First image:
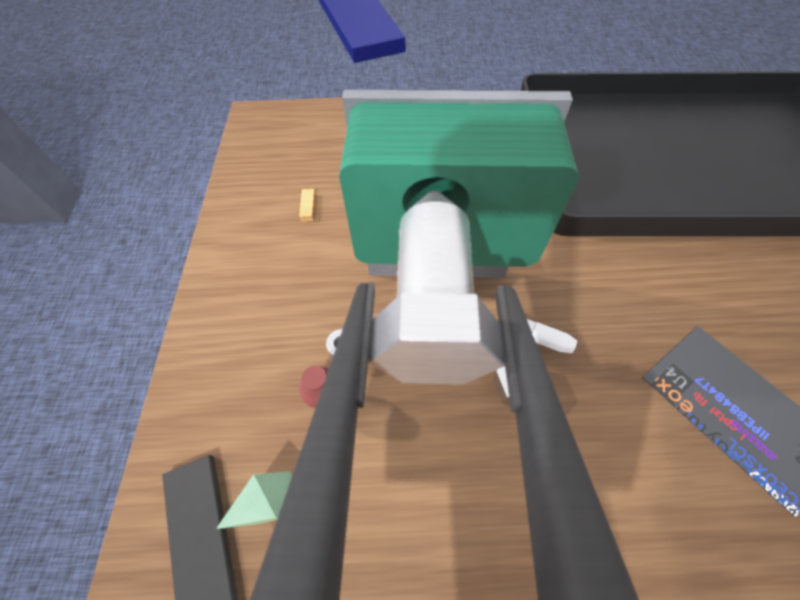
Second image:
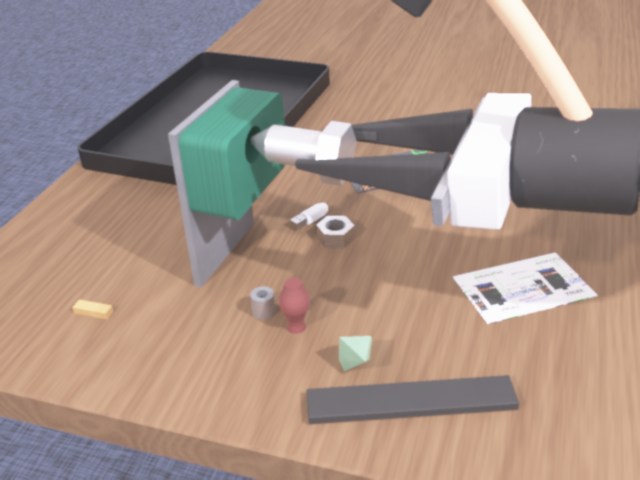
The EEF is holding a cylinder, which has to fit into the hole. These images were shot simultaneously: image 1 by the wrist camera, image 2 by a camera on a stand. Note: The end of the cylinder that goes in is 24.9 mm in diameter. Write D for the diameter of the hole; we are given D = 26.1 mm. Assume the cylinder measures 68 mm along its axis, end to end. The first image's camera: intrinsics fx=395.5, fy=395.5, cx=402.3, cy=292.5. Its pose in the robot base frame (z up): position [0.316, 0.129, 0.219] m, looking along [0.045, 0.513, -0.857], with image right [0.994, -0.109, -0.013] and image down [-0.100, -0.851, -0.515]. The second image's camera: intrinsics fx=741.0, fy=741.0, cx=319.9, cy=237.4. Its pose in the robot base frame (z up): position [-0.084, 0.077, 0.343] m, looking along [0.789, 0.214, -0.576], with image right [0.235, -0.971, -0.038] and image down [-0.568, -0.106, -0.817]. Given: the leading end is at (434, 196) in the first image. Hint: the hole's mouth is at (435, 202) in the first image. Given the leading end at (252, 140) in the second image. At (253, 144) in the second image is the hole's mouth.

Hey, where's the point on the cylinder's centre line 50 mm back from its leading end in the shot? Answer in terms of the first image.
(435, 312)
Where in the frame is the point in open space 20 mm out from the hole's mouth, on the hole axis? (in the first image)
(436, 243)
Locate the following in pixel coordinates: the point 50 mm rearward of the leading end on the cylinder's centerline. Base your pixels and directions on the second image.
(321, 151)
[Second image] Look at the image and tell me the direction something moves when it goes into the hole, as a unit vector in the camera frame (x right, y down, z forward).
[-0.93, -0.19, 0.32]
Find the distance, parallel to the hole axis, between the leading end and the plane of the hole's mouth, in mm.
0 mm
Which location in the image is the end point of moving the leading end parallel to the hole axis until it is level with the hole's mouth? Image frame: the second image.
(252, 140)
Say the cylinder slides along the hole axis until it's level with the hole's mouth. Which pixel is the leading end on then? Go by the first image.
(434, 195)
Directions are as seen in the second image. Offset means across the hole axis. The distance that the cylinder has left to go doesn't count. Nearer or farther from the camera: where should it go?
farther
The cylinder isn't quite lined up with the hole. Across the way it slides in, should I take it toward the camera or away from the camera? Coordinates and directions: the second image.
away
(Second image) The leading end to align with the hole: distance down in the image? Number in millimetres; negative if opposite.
3
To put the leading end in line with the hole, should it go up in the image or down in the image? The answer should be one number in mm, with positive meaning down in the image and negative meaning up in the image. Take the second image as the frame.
3
